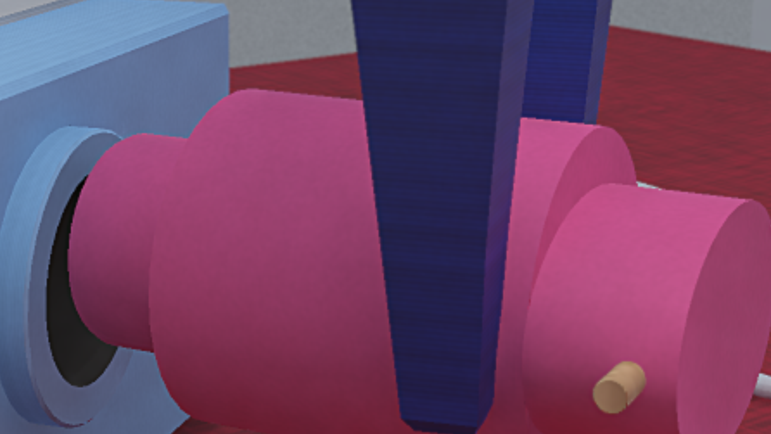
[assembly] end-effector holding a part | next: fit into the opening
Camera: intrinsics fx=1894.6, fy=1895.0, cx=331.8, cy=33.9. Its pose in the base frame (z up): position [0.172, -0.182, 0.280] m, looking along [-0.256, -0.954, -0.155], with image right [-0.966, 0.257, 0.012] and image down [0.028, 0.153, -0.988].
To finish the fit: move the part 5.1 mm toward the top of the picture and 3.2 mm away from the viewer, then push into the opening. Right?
Not yet. That move goes the wrong way. Tilt the part's rear end 3° toward the top of the picture and 8° away from the viewer, pivoting on its tip. Move the part 5.1 mm toward the bottom of the picture and 3.2 mm away from the viewer. Then push it straight in.

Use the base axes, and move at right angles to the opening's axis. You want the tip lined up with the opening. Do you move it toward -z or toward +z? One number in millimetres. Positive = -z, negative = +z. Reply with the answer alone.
5.8

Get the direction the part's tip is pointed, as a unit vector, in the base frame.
[0.76, -0.66, 0.00]

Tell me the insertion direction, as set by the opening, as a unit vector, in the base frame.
[0.84, -0.54, 0.00]

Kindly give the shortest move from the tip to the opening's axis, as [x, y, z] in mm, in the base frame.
[-0.8, -1.3, -5.8]
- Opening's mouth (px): (93, 277)
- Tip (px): (125, 237)
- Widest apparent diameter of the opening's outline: 219 px
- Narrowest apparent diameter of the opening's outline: 87 px
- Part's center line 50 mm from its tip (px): (520, 297)
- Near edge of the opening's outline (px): (47, 274)
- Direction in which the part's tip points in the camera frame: [-0.90, -0.08, 0.43]
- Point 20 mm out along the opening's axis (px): (249, 293)
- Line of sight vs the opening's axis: 66°
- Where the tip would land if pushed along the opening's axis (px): (87, 234)
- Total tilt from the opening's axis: 9°
